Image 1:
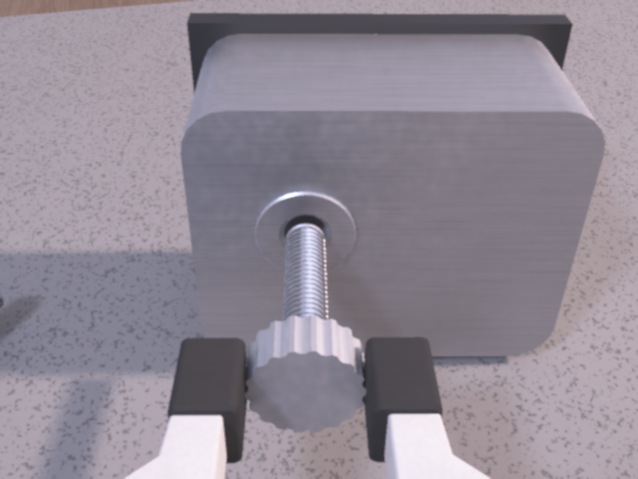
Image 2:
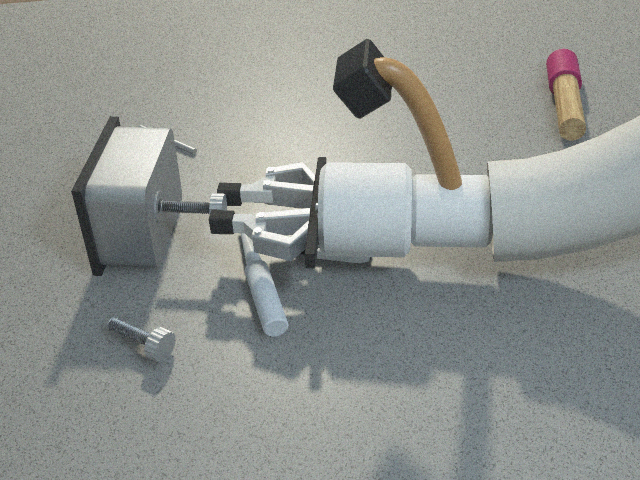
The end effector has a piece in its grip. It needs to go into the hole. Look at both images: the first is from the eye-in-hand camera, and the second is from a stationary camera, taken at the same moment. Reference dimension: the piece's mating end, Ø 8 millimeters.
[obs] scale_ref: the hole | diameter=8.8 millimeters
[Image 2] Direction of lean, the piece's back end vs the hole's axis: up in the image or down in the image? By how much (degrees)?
0.0°
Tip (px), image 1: [305, 238]
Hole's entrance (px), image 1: [305, 235]
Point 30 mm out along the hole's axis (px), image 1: [305, 341]
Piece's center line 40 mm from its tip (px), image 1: [305, 392]
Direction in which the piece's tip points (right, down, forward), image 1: [-0.02, -0.60, 0.80]
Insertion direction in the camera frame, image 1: [-0.02, -0.60, 0.80]
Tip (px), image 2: [162, 206]
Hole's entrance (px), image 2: [160, 206]
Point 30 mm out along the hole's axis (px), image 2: [206, 208]
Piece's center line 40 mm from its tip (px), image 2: [223, 208]
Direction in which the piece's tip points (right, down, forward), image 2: [-1.00, -0.04, 0.06]
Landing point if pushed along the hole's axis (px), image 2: [160, 206]
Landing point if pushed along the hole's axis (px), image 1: [305, 234]
